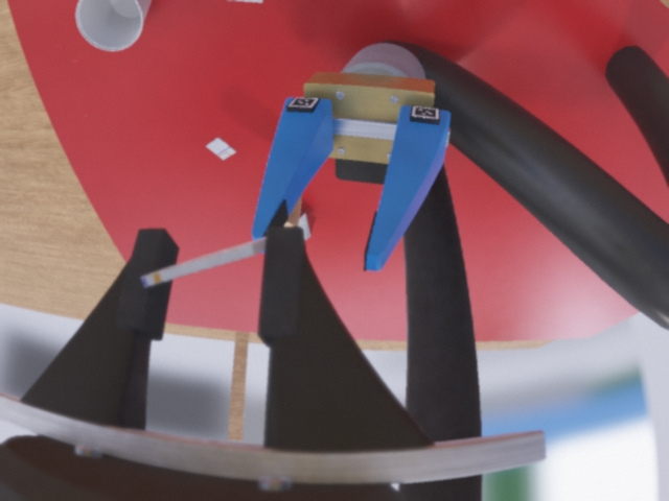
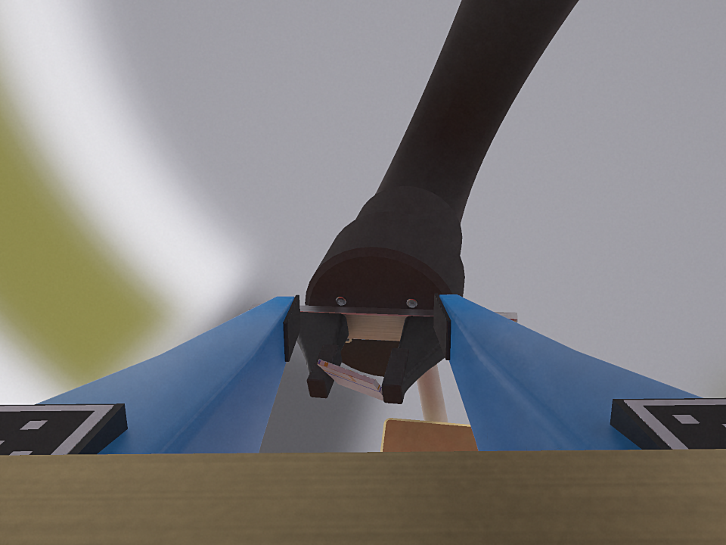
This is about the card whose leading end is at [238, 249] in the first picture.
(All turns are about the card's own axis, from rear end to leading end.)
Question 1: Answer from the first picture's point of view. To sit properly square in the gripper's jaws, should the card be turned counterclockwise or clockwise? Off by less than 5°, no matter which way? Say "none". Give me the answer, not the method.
clockwise

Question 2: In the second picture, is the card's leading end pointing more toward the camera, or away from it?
toward

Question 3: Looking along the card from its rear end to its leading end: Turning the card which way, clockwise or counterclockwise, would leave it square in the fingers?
clockwise

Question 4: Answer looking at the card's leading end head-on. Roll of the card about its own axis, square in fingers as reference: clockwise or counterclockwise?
clockwise

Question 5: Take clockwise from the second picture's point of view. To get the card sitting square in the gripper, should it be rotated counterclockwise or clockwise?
counterclockwise
